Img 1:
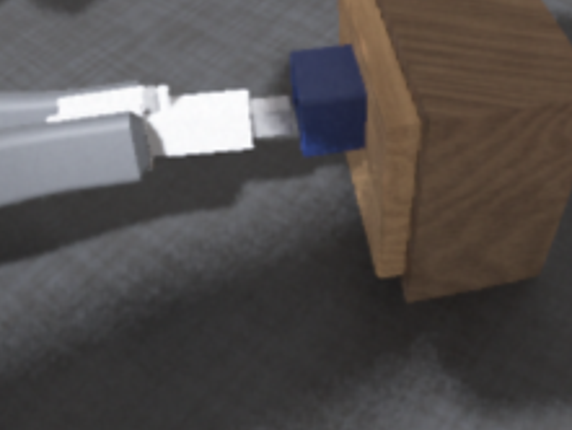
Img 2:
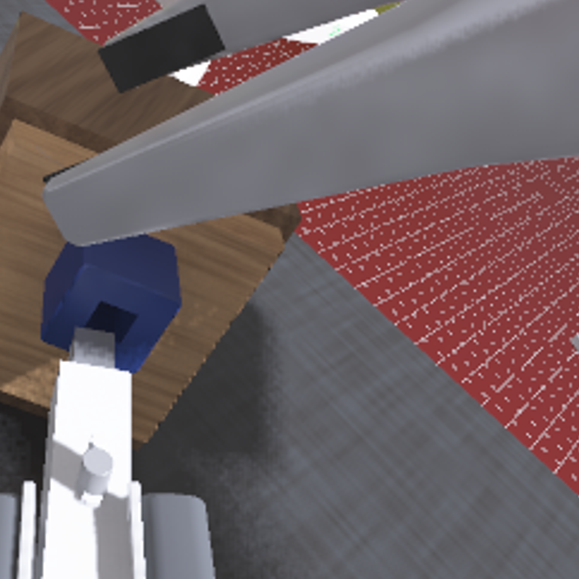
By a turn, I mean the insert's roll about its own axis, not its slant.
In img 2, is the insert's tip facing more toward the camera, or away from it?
away
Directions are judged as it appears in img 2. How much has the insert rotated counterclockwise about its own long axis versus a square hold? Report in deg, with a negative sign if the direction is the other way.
-11
